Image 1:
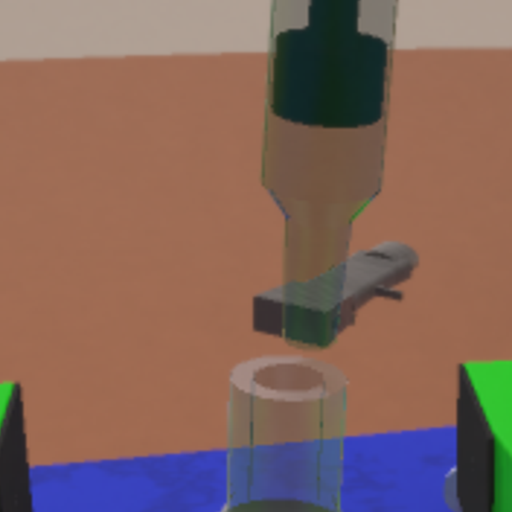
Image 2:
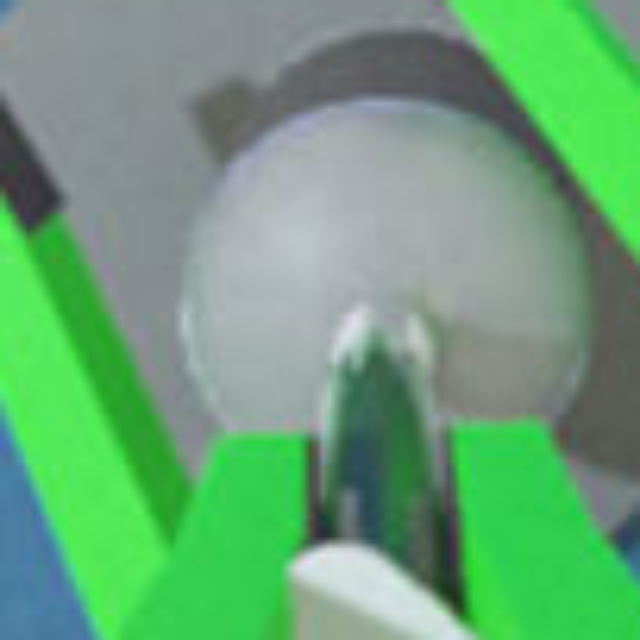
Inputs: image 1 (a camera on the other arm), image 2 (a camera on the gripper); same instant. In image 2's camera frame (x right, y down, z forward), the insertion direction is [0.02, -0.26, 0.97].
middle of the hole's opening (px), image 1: (288, 377)
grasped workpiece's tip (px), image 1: (309, 339)
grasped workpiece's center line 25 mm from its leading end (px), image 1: (330, 59)
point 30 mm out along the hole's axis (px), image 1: (302, 28)
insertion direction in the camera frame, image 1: [-0.03, 0.95, 0.33]
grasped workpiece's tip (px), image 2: (376, 350)
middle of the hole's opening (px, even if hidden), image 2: (378, 382)
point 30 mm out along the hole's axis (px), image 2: (367, 482)
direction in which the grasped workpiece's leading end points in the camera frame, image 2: [-0.03, -0.29, 0.96]
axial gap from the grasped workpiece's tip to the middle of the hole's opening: 2.1 mm
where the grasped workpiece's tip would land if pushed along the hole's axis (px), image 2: (376, 344)
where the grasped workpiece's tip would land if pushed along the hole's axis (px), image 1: (308, 362)
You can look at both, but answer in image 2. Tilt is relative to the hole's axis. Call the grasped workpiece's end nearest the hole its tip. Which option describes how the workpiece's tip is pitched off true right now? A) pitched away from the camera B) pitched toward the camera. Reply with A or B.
B
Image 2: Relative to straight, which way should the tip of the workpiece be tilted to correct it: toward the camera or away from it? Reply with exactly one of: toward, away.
away
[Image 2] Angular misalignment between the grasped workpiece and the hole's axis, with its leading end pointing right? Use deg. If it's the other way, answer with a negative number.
-3
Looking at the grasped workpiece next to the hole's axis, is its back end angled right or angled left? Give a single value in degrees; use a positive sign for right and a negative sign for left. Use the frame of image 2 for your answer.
3
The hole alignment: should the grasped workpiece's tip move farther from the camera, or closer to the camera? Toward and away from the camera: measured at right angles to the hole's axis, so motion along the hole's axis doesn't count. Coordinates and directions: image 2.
farther
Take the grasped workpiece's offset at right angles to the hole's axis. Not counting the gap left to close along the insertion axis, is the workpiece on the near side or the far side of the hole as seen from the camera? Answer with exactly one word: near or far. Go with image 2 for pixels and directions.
near
